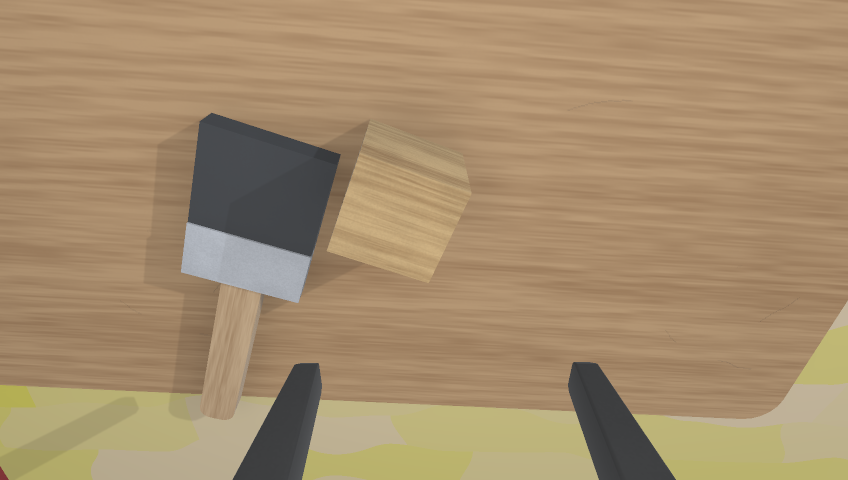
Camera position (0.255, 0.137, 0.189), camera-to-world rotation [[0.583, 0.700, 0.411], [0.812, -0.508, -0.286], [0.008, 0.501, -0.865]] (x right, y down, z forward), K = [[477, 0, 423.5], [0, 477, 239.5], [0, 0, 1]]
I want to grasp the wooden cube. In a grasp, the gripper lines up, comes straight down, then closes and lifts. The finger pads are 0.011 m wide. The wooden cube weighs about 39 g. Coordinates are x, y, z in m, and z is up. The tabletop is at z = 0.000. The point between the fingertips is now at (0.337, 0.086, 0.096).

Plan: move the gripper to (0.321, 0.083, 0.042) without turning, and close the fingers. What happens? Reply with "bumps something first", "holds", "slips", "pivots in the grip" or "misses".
misses
